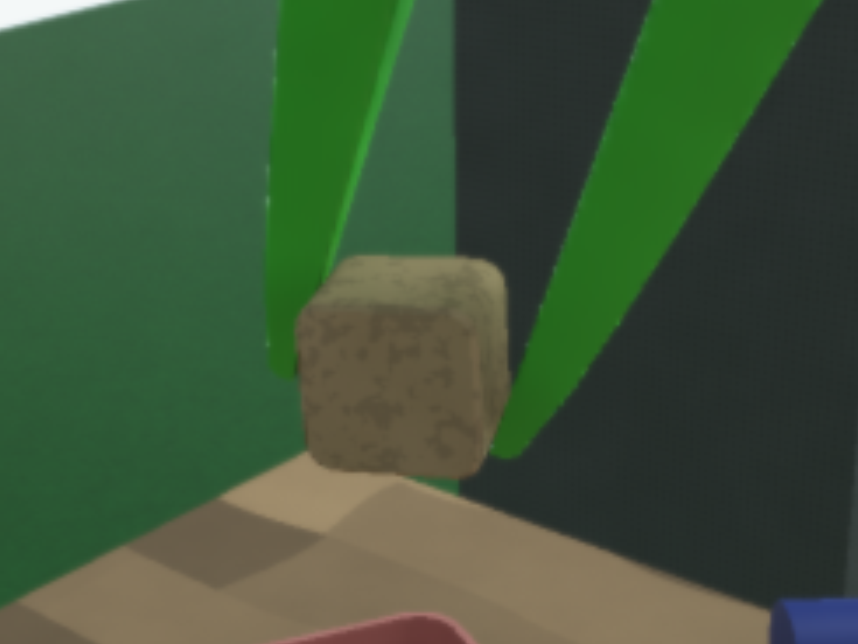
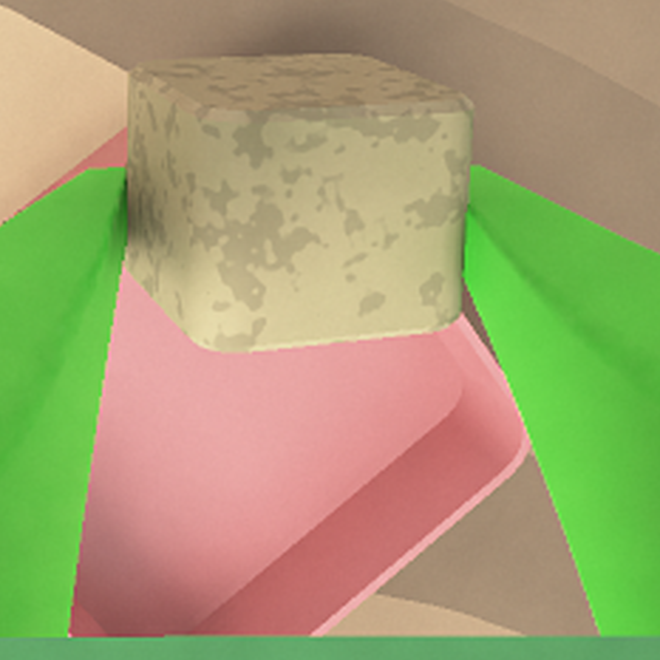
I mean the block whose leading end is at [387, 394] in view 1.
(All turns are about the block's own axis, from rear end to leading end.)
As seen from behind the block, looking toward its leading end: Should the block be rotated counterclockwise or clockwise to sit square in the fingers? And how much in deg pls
20° counterclockwise

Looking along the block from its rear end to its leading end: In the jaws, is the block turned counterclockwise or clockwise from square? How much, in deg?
20° clockwise

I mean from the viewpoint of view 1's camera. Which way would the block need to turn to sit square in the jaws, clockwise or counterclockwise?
clockwise

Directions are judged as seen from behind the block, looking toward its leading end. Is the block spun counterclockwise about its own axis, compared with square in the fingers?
no
